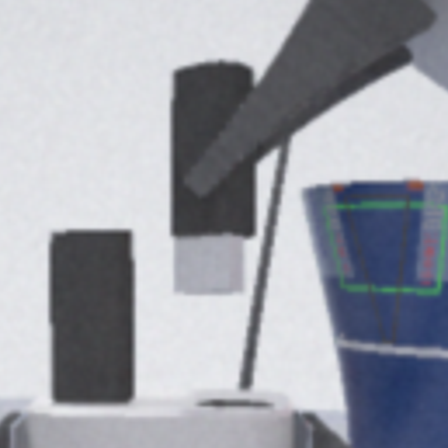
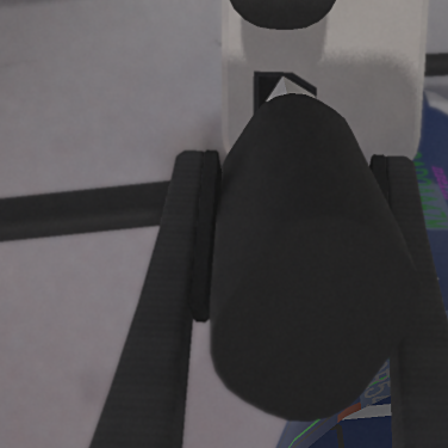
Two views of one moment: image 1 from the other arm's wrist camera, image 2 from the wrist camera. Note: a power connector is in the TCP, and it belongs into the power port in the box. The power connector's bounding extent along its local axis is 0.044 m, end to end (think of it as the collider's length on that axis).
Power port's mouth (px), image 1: (235,403)
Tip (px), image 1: (213,293)
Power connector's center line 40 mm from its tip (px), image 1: (213,89)
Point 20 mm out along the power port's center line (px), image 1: (236,299)
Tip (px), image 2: (281,133)
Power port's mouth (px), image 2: (284,118)
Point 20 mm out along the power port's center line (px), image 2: (280,163)
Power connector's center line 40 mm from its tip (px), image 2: (309,294)
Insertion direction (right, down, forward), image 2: [0.03, -0.22, 0.98]
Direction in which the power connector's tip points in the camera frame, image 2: [-0.05, -0.21, 0.98]
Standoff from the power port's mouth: 21.0 mm
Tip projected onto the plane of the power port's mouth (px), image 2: (284,91)
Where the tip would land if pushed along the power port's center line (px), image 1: (212,403)
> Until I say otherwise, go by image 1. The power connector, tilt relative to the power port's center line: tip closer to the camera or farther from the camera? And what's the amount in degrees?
Closer, 4.6 degrees
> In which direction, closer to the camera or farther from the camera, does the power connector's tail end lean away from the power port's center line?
Farther
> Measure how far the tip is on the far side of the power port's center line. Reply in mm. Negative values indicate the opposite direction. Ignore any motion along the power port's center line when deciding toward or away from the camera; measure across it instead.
+0.3
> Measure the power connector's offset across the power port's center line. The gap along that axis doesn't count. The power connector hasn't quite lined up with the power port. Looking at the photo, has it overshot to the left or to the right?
It has overshot to the left.
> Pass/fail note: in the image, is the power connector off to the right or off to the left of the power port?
Off to the left
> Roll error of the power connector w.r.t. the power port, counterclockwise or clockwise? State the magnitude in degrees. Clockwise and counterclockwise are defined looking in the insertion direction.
Clockwise, 31.6 degrees
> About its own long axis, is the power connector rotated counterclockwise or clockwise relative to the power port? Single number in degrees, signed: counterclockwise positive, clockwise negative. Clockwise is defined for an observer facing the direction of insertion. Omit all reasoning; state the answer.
-31.6
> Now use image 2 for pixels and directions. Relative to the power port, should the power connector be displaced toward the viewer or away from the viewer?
Away from the viewer
